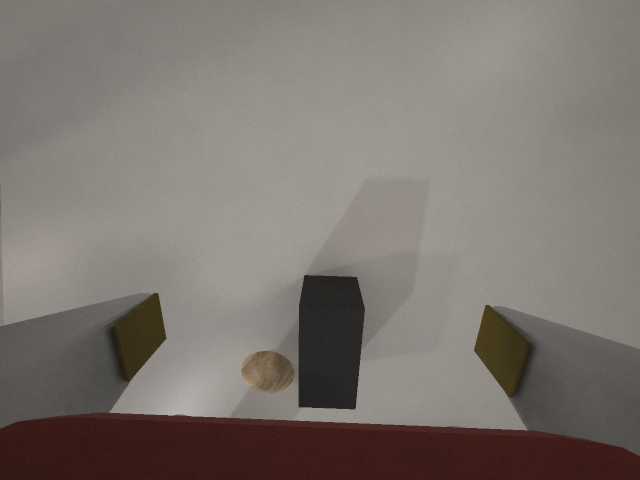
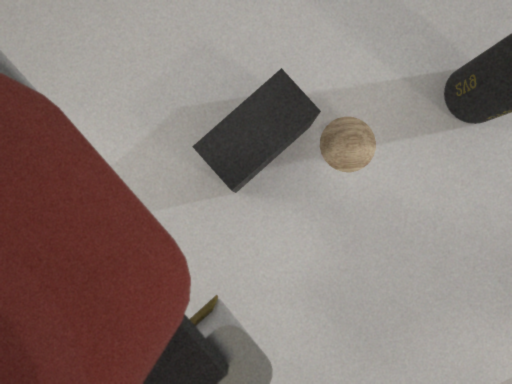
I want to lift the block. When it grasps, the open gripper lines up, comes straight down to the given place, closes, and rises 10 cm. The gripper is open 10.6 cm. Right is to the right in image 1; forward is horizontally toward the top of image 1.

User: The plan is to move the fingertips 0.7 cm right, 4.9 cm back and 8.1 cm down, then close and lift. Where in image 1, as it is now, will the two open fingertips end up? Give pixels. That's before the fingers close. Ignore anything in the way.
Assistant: (255, 309) and (410, 315)

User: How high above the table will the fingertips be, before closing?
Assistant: 4.5 cm

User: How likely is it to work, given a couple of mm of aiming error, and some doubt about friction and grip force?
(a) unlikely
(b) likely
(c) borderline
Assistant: b

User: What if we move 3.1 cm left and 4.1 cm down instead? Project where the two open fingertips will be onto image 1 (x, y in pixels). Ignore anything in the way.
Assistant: (148, 266) and (366, 273)

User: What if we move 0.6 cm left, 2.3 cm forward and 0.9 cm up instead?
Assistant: (105, 263) and (489, 277)
